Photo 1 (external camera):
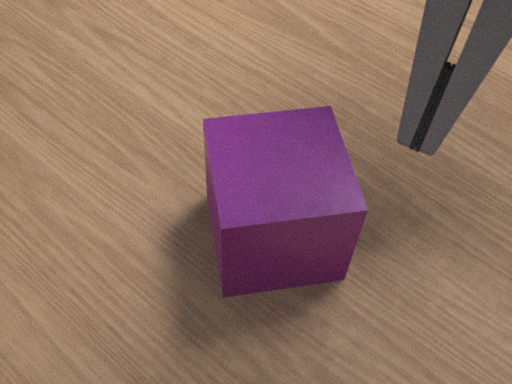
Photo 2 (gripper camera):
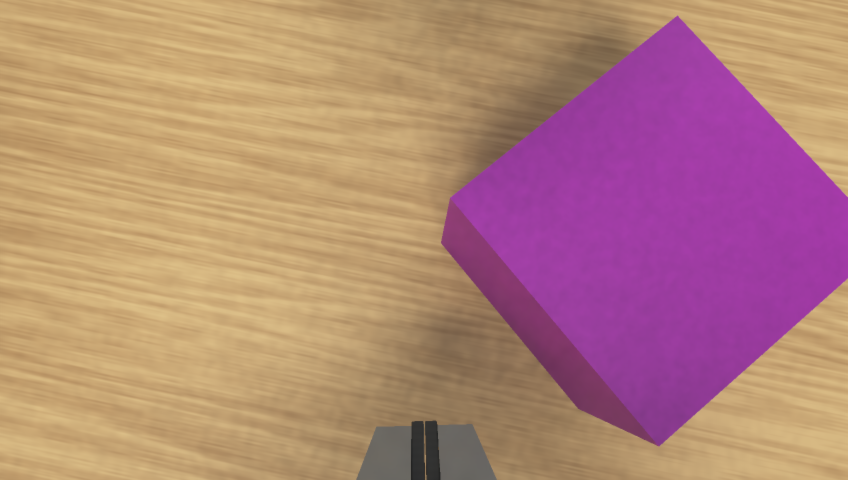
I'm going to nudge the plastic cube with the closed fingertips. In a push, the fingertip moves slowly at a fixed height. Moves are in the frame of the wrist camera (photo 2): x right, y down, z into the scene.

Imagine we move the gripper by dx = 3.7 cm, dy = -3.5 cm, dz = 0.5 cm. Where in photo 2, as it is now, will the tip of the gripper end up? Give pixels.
(633, 252)

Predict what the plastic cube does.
It slides along with almost no turn.
